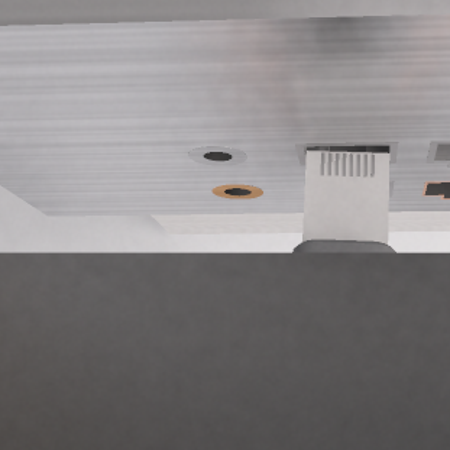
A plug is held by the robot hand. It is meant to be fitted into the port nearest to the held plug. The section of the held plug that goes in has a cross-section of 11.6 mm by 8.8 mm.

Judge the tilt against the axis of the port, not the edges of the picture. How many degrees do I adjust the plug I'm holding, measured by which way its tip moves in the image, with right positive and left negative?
-2°
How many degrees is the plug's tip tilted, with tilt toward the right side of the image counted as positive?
2°
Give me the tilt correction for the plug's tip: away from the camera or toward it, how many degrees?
Toward the camera, 13°
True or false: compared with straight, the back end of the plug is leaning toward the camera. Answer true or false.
true
